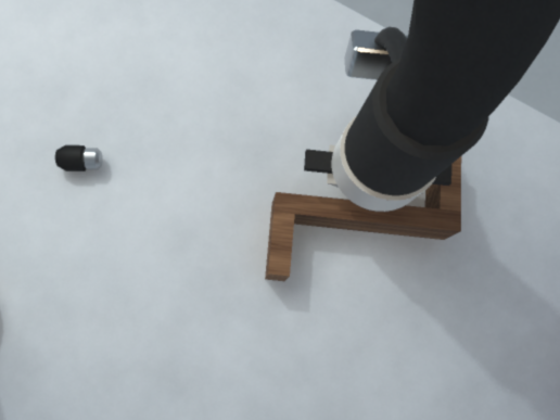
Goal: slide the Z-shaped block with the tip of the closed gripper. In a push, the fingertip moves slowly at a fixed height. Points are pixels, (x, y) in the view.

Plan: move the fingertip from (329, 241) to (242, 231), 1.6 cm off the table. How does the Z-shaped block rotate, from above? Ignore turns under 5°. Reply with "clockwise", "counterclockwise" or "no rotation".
clockwise
